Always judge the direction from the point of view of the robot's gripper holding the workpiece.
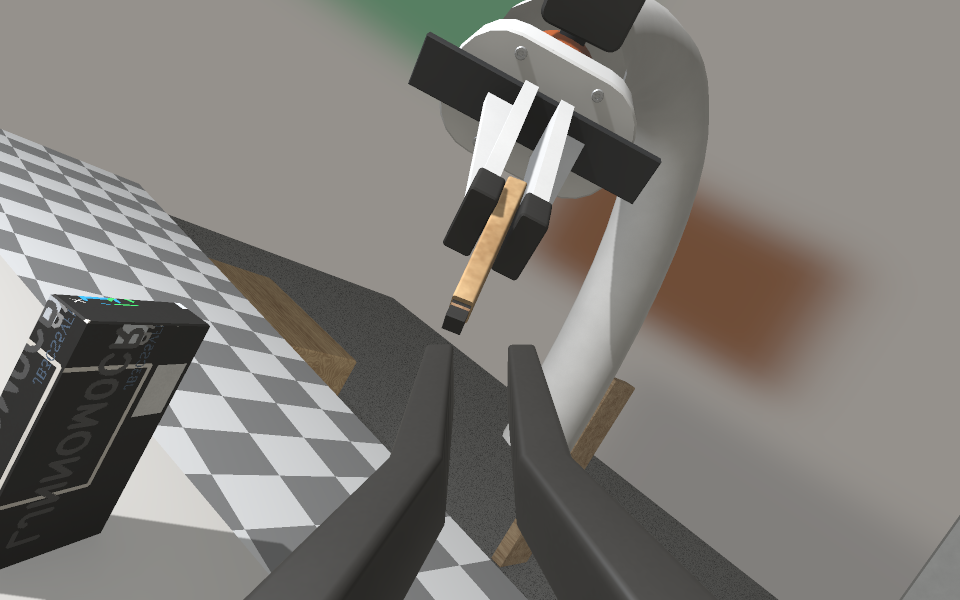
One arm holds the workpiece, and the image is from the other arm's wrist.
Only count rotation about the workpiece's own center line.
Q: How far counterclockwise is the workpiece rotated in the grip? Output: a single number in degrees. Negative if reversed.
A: -8.7
